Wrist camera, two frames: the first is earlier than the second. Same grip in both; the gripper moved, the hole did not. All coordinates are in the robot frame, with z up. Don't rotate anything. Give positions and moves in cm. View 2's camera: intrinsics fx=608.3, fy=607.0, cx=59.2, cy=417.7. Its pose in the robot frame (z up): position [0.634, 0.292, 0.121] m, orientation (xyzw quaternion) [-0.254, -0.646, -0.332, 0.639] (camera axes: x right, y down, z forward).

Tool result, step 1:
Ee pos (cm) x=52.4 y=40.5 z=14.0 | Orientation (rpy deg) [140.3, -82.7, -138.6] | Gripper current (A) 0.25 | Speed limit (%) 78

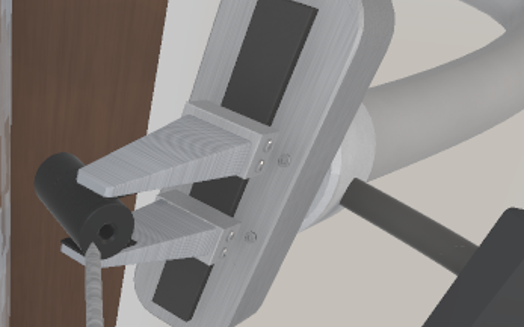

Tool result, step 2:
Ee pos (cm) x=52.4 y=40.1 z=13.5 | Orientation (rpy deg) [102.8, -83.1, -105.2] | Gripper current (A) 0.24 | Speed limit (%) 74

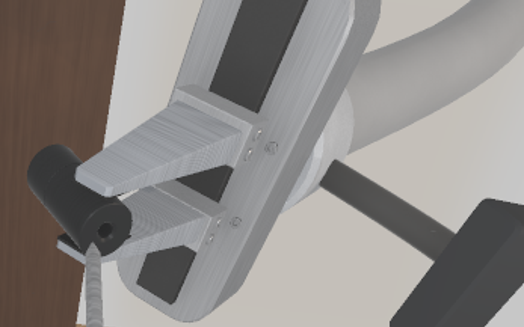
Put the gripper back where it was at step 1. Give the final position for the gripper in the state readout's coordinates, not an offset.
x=52.4 y=40.5 z=14.0
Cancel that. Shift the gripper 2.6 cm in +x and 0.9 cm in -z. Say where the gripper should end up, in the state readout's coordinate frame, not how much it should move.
x=55.0 y=40.1 z=12.6
